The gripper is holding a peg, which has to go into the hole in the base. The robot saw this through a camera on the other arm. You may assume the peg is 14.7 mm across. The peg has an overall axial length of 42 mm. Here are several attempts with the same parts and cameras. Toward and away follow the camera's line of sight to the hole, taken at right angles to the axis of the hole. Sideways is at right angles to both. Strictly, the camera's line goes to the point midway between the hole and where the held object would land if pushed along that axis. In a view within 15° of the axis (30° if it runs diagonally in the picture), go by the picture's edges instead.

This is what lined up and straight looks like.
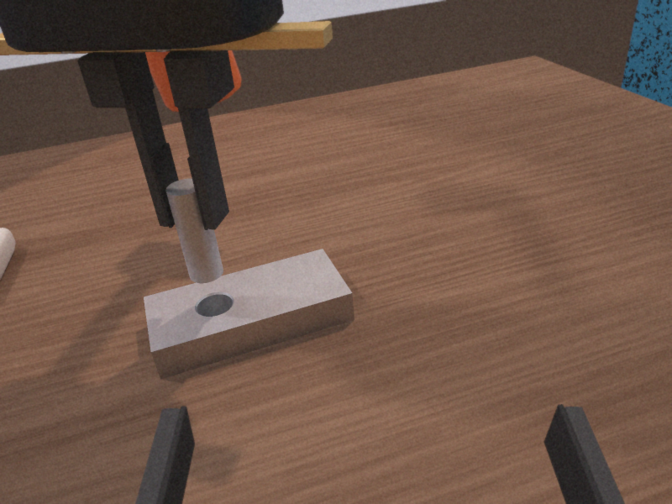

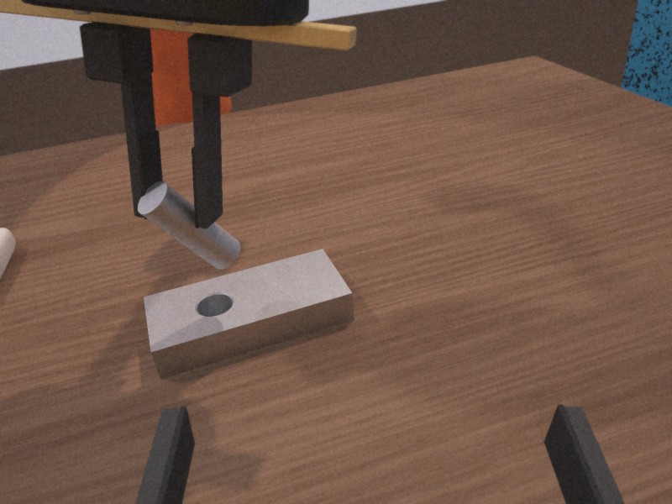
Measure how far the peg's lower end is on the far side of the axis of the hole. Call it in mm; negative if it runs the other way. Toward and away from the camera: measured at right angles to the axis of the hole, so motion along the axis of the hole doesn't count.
-6

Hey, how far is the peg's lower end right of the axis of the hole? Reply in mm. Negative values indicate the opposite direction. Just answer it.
+10

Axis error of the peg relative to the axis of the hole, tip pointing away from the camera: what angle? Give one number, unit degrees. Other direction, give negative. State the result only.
+11

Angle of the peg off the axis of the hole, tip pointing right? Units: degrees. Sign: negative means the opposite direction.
+31
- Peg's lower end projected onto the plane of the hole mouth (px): (238, 305)

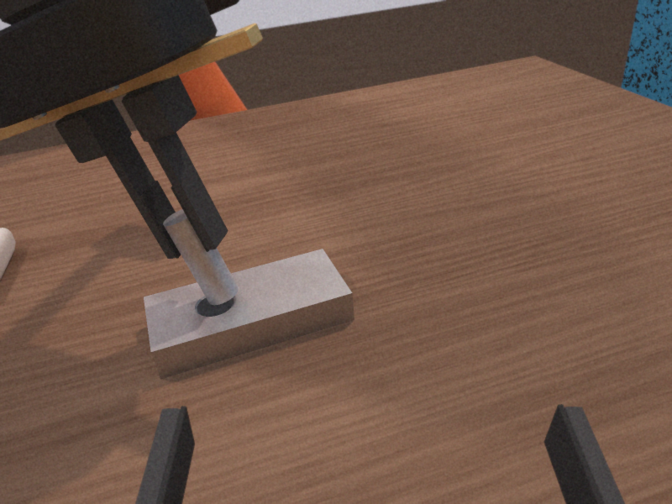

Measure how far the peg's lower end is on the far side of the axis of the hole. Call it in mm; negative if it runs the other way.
+1

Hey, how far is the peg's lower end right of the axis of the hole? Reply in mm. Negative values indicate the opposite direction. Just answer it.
+5

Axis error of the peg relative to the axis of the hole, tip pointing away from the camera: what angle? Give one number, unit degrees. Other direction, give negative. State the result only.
-9

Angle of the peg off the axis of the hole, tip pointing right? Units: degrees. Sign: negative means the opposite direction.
+14
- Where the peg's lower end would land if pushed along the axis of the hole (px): (224, 299)

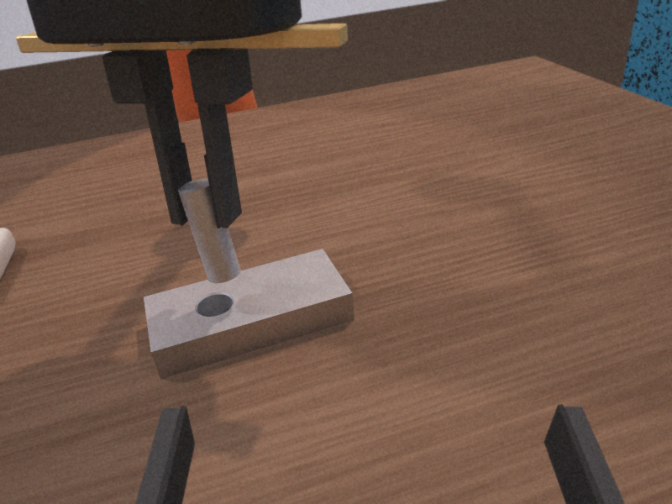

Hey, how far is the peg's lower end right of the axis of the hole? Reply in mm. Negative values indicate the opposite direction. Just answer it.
+7

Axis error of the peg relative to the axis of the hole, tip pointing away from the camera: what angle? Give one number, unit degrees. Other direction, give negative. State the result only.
-8

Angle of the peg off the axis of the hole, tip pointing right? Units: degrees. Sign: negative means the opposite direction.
+4
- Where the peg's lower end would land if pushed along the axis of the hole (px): (230, 301)

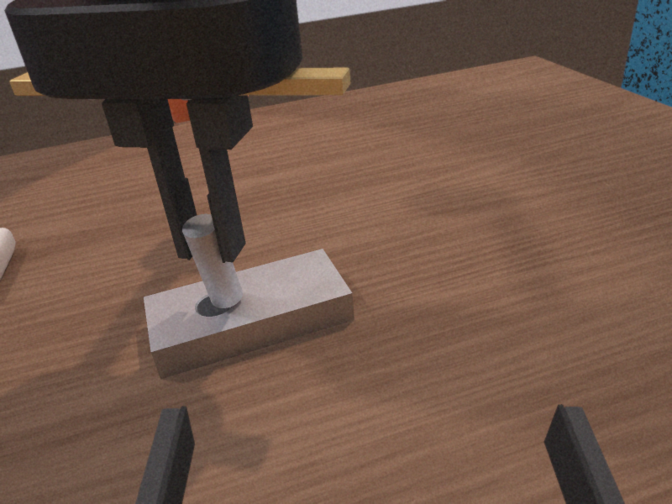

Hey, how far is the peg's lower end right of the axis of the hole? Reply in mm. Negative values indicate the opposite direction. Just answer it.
+6

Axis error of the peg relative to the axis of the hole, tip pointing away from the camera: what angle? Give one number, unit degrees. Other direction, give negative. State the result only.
+9

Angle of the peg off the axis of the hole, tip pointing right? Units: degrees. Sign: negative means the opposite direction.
+5
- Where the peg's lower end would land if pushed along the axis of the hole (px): (227, 300)

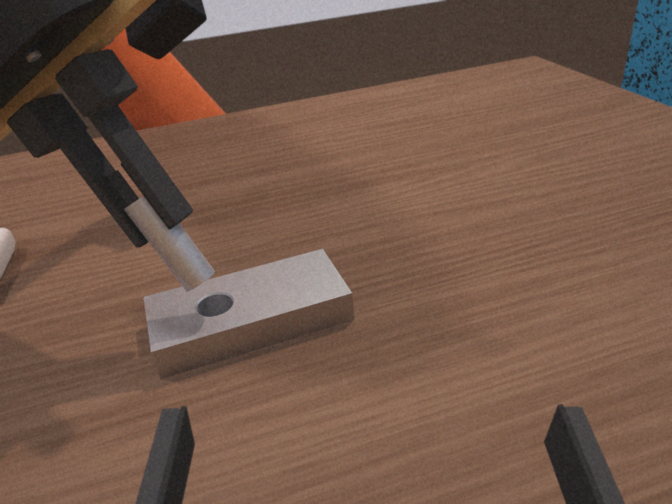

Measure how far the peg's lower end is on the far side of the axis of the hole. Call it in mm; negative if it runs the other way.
-5

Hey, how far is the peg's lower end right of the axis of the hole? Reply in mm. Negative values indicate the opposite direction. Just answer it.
-3

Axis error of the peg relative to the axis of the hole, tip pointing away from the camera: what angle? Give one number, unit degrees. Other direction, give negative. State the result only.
-24

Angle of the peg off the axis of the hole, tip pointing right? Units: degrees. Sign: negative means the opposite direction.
+21
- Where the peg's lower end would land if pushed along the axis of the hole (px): (209, 312)

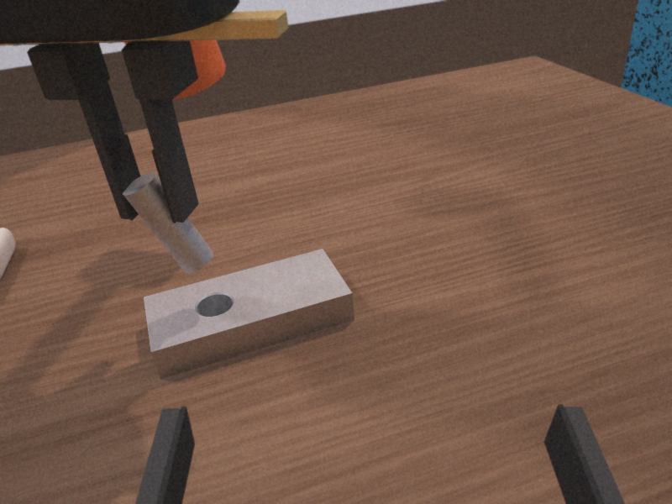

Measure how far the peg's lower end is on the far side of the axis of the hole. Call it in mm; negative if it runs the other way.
+1

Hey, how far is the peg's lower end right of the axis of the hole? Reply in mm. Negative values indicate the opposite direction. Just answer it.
-2

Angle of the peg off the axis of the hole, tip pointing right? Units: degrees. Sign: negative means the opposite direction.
+20
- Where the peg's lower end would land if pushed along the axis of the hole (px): (209, 303)

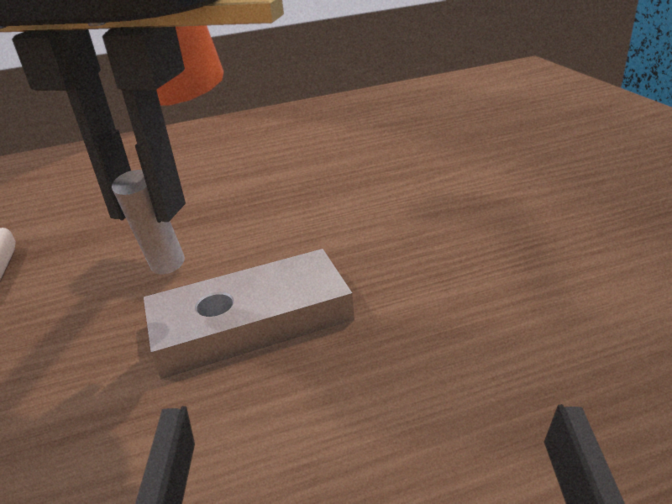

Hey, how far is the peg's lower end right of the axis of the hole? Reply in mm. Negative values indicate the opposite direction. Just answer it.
-14

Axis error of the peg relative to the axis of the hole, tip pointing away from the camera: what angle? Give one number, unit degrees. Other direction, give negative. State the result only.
+10

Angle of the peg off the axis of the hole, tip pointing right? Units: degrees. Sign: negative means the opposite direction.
+5
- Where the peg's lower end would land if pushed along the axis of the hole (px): (182, 312)
